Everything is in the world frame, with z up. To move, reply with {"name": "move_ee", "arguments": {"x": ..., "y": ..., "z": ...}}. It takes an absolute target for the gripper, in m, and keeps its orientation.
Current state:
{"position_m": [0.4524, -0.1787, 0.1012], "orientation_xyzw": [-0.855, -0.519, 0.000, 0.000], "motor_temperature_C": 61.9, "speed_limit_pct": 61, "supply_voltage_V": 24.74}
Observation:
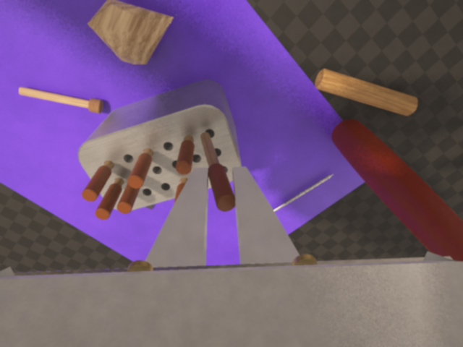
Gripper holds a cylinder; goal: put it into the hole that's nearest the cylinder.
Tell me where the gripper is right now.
[0.4524, -0.1787, 0.1012]
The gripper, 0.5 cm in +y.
{"name": "move_ee", "arguments": {"x": 0.4524, "y": -0.1737, "z": 0.1012}}
